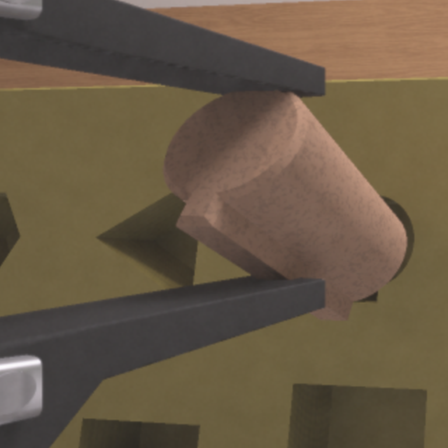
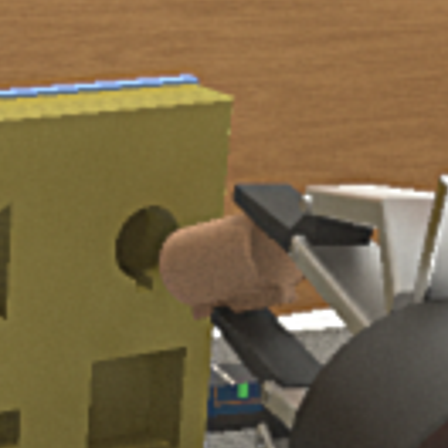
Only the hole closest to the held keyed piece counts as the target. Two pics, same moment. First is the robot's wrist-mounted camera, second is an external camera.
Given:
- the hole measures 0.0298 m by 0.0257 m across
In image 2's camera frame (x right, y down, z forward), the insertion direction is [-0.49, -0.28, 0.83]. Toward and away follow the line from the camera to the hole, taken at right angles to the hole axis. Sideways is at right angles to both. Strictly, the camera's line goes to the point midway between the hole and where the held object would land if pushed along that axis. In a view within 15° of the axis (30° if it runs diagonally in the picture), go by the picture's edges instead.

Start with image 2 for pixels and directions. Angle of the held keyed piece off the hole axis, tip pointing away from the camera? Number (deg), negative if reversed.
+11
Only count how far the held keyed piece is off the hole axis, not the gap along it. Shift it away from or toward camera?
Toward
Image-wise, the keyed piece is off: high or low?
Low
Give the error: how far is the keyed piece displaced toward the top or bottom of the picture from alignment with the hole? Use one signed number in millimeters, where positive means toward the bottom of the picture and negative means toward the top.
+1.0 mm
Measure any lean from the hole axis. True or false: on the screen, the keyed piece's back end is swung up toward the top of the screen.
True
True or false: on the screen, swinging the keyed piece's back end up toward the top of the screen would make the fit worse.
True
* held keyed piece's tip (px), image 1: (357, 255)
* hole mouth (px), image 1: (369, 240)
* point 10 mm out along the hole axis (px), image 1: (349, 239)
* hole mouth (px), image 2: (147, 243)
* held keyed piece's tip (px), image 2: (190, 267)
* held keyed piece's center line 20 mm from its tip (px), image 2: (227, 259)
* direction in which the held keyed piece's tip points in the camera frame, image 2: [-0.46, 0.14, 0.87]
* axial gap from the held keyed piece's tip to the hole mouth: 16.1 mm
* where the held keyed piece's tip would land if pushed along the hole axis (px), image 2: (161, 253)
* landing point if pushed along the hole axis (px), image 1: (389, 256)
